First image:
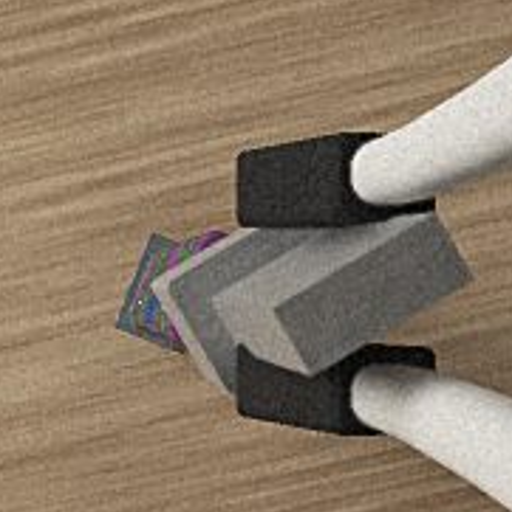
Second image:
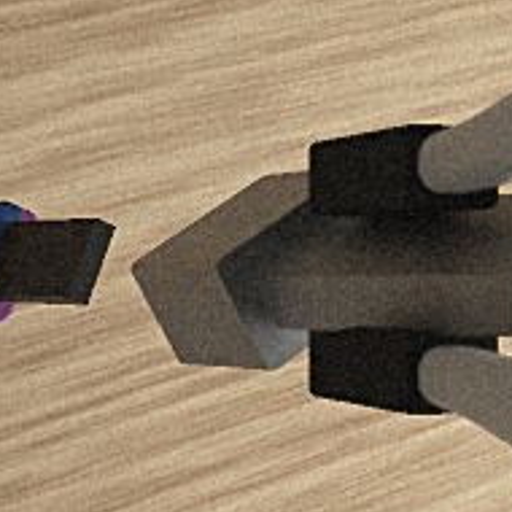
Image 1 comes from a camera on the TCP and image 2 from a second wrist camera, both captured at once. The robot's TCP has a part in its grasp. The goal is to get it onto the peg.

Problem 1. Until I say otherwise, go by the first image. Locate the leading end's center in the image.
(262, 285)
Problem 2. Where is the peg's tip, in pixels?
(230, 292)
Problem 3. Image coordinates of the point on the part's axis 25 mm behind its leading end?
(303, 288)
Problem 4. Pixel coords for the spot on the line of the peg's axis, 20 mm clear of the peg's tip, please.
(249, 292)
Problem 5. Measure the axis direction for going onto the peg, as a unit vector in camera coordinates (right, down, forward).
[0.01, 0.00, 1.00]
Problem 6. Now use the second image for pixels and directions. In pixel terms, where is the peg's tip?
(92, 261)
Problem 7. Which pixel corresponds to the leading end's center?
(225, 268)
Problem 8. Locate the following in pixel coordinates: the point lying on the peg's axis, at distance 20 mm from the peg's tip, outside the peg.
(180, 261)
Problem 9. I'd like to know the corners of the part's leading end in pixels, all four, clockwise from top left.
(126, 265), (268, 171), (318, 270), (180, 367)
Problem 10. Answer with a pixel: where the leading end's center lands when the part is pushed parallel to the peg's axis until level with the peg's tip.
(89, 267)
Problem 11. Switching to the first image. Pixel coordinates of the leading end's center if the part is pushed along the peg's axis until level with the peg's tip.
(233, 285)
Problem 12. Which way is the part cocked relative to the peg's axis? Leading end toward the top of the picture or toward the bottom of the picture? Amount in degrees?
0.8° up
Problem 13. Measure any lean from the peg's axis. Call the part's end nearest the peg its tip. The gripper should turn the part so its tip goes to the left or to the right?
So the tip goes to the right.
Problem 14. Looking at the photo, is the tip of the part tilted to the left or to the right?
To the left.
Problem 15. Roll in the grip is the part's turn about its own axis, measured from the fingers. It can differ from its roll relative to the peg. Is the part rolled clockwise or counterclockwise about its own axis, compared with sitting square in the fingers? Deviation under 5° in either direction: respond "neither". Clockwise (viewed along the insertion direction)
Counterclockwise
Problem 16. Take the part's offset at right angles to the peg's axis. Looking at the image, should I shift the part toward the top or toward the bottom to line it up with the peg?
Shift it toward the bottom of the image.
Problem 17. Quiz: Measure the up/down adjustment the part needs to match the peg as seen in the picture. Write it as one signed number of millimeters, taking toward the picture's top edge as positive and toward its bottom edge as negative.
-1 mm
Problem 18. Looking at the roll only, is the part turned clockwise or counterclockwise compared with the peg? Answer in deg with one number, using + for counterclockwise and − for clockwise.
-37.3
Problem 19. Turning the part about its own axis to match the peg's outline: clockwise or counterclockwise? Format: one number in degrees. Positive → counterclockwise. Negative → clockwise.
37.3
